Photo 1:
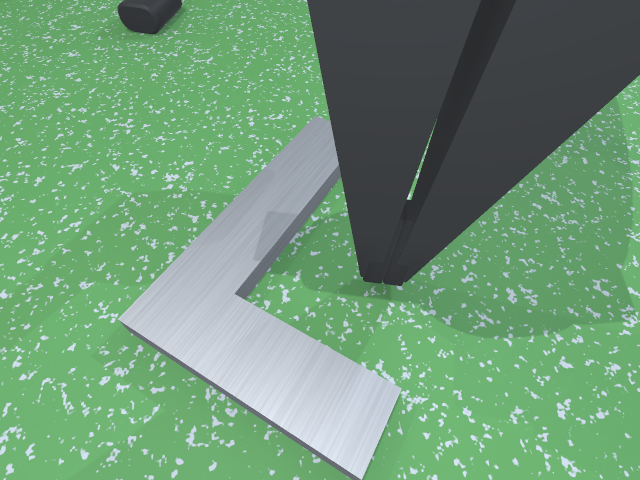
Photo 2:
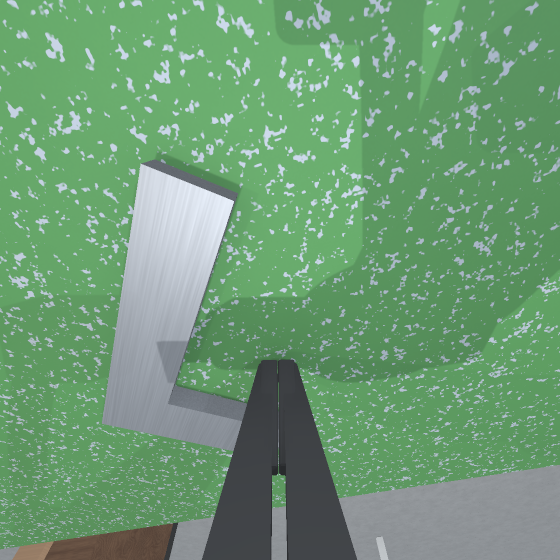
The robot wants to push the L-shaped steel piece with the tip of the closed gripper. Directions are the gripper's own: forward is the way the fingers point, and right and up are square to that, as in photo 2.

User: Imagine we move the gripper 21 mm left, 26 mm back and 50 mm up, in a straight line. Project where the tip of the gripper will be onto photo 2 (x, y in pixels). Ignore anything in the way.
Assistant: (205, 326)

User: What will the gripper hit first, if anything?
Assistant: Nothing
